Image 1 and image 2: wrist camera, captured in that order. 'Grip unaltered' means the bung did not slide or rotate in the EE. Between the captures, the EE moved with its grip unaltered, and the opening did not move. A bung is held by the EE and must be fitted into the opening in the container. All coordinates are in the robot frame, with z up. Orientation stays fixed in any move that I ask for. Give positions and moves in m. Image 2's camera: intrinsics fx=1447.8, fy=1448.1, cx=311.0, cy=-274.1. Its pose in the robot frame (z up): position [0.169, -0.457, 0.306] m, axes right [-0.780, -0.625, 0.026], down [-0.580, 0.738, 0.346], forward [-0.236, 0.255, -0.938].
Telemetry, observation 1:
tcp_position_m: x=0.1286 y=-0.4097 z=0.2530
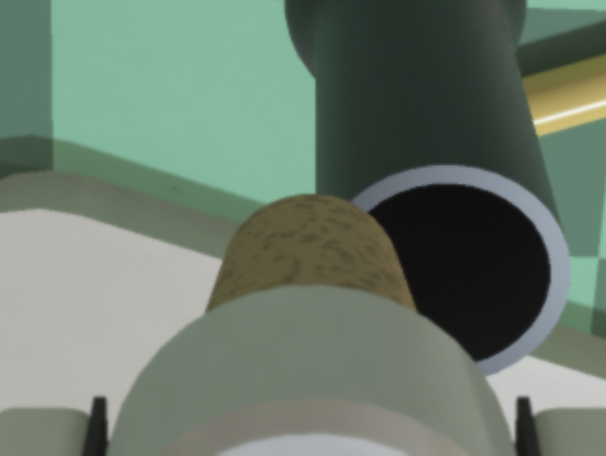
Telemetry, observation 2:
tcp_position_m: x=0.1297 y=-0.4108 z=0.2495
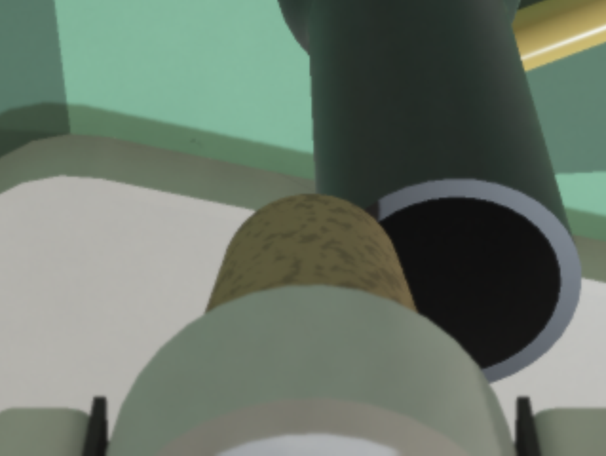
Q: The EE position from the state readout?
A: x=0.1297 y=-0.4108 z=0.2495
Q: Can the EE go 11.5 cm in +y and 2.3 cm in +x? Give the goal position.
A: x=0.1527 y=-0.2958 z=0.2495
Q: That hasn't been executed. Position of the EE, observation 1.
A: x=0.1286 y=-0.4097 z=0.2530
